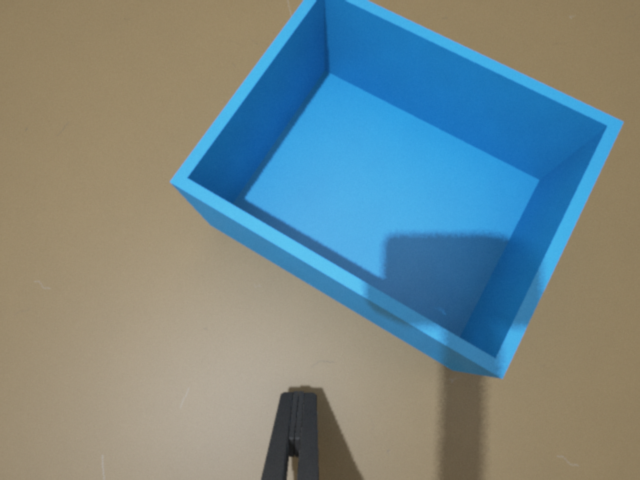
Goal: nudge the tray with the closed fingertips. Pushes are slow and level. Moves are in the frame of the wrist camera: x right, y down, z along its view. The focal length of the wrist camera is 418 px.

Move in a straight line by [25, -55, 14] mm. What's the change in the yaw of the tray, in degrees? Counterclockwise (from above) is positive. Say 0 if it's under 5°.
0

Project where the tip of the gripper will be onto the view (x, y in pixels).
[361, 251]

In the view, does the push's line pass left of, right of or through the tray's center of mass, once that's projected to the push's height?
Through it

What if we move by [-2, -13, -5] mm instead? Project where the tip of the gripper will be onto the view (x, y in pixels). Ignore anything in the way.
[293, 368]
